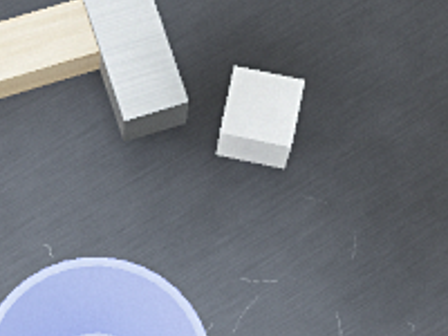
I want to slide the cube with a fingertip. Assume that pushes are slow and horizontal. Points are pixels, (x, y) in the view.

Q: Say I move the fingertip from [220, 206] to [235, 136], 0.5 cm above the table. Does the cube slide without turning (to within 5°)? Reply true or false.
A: false
